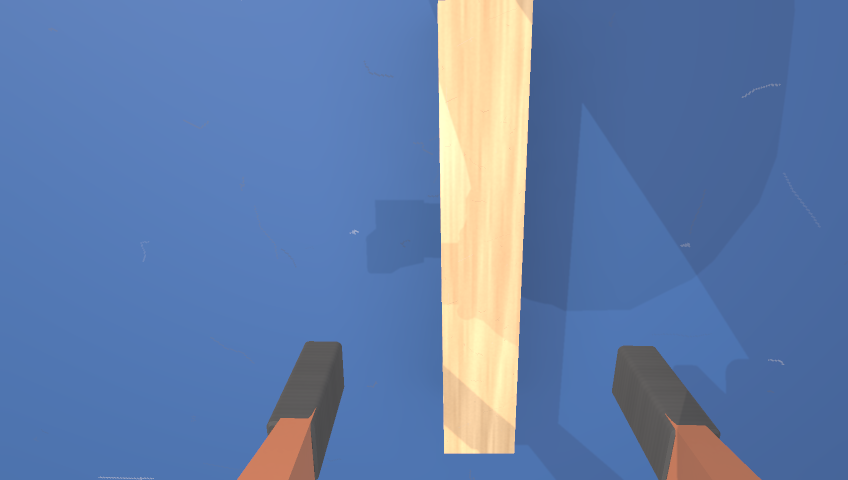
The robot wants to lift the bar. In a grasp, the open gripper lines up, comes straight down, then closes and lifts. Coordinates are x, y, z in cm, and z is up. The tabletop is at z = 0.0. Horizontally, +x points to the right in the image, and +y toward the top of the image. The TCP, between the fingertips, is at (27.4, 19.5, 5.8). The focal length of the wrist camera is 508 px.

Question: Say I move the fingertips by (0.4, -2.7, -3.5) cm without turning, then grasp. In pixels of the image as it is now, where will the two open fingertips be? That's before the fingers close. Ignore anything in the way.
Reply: (379, 376) and (577, 379)

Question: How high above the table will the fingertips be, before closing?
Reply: 2.3 cm

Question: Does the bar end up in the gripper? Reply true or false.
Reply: true
